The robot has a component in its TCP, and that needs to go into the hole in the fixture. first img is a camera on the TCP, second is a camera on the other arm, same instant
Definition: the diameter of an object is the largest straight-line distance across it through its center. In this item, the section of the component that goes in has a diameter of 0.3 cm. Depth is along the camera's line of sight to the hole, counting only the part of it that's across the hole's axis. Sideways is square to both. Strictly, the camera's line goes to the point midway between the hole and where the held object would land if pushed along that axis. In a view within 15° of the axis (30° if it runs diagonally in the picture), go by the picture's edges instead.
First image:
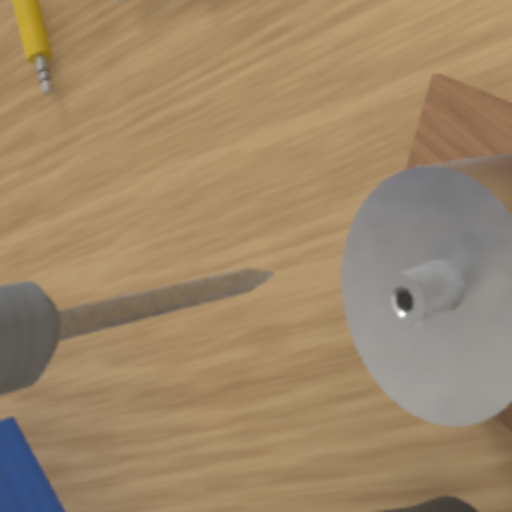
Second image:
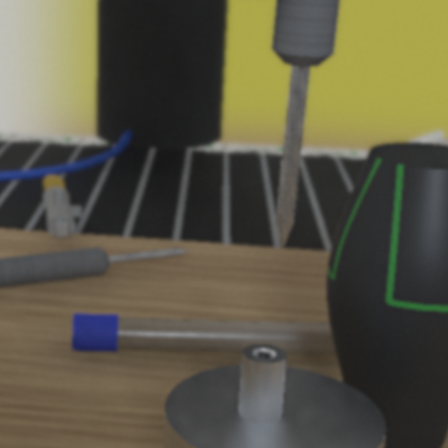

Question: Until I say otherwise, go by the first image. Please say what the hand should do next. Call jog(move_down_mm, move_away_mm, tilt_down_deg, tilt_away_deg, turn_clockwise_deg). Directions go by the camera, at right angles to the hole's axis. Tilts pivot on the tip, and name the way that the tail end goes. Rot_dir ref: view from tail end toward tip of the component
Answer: jog(9.3, -1.0, 2, -1, 0)
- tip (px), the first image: (273, 273)
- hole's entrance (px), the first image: (402, 301)
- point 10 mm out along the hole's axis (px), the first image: (362, 317)
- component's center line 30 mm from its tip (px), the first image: (61, 324)
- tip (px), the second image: (281, 247)
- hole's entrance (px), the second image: (264, 353)
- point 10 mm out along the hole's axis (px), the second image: (268, 303)
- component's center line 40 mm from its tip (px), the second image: (306, 12)
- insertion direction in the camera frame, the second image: [-0.03, 0.96, 0.28]
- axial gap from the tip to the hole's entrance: 24.4 mm
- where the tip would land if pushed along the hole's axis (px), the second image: (272, 376)
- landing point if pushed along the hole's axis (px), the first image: (381, 242)
